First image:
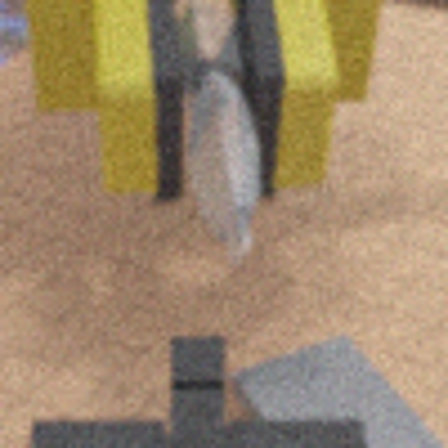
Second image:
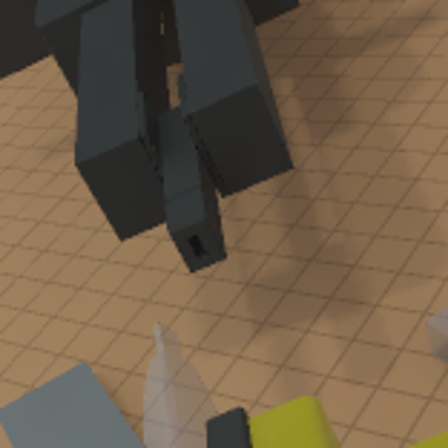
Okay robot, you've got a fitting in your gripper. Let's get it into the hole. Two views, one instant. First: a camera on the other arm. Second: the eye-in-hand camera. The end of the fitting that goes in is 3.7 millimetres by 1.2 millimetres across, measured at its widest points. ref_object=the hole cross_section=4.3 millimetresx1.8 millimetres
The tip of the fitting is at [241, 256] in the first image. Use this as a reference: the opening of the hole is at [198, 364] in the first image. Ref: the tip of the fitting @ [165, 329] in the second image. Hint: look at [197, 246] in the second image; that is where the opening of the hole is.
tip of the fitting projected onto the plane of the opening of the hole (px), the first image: [245, 350]
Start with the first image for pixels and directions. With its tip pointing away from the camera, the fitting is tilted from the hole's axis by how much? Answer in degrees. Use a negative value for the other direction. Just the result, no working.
-1
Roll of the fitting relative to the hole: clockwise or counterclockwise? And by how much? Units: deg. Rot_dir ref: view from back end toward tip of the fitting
Can't tell exactly from this view: probably between 3° counterclockwise and 37° counterclockwise. I'd look again from closer, or from another side.
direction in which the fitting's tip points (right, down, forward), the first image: [0.08, 0.66, -0.75]
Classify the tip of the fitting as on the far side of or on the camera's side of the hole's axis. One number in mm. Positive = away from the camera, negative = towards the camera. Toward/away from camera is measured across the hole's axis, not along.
-2.0
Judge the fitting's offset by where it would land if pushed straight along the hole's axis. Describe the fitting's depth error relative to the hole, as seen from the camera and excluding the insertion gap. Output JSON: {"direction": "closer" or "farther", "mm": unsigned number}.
{"direction": "closer", "mm": 2.0}
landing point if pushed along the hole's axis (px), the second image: [159, 250]
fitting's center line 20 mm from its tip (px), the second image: [183, 421]
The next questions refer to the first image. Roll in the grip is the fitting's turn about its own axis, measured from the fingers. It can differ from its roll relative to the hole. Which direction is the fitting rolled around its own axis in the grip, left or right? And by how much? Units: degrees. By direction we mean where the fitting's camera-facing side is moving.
Unclear from this view: probably between 21° right and 55° right. I'd look again from closer, or from another side.
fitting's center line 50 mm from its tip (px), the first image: [210, 92]
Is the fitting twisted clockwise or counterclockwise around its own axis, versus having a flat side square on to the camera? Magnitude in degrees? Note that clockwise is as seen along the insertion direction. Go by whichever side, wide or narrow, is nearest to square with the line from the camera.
Can't tell exactly from this view: probably between 19° counterclockwise and 62° counterclockwise. A closer look or another angle would help.
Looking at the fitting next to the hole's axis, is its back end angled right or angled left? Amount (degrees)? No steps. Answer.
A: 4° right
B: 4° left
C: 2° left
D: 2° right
B
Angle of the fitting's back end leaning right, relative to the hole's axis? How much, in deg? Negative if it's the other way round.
-4
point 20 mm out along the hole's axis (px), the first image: [198, 273]
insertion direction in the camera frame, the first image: [0.00, 0.67, -0.74]
